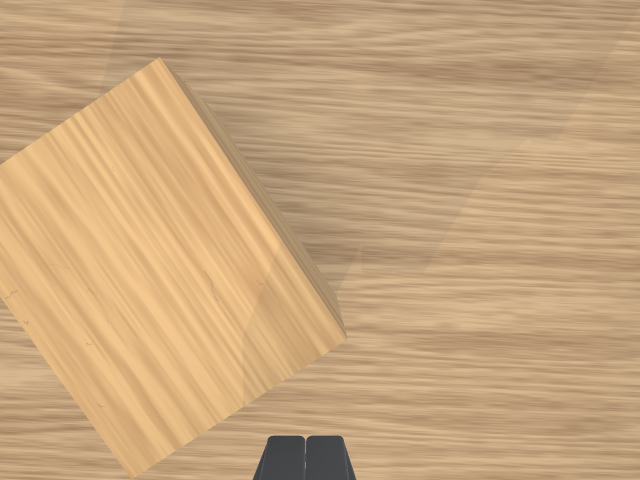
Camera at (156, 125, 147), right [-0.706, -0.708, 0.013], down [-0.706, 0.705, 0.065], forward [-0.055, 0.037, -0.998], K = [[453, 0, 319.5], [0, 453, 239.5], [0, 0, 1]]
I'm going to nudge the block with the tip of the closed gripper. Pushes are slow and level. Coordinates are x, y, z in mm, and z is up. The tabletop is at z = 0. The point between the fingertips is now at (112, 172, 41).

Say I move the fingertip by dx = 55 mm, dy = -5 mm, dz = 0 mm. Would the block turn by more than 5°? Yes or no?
Yes
